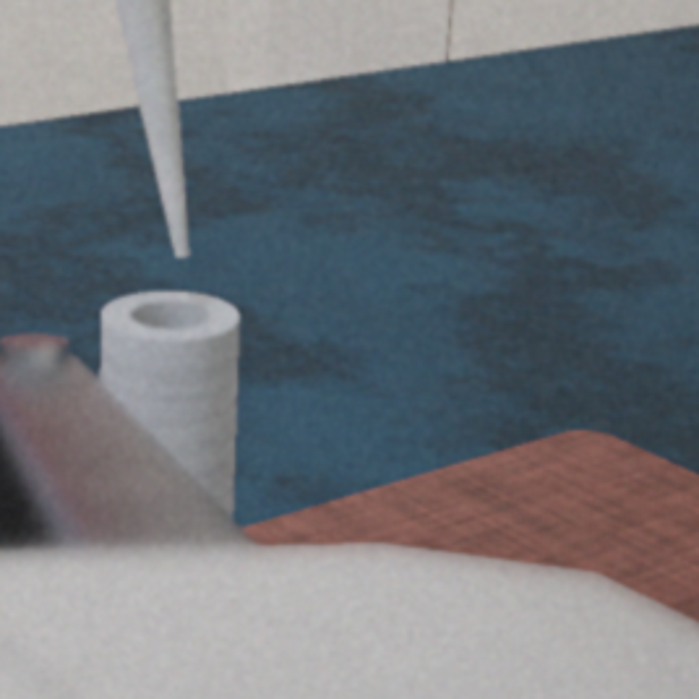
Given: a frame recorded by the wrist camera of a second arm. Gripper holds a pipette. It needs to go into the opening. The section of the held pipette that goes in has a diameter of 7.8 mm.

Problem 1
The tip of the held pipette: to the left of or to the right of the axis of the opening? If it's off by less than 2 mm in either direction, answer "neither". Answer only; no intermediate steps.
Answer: neither

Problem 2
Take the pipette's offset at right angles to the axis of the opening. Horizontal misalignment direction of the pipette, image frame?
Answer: right

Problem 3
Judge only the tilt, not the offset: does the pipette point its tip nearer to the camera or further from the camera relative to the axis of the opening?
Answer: Nearer

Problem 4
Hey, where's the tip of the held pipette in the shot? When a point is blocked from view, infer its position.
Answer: (182, 255)

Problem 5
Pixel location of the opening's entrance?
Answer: (169, 315)

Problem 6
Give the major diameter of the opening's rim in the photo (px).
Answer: 80 px

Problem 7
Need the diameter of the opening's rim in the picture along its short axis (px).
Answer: 28 px

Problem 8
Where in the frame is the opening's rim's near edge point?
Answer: (169, 329)

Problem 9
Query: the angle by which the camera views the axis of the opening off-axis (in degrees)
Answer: 69°

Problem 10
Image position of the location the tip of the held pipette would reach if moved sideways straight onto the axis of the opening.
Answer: (170, 256)

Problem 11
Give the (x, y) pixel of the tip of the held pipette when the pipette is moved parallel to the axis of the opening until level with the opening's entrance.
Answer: (181, 314)

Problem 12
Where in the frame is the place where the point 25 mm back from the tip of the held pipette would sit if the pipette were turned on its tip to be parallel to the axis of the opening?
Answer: (186, 52)

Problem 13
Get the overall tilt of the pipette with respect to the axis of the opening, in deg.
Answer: 11°
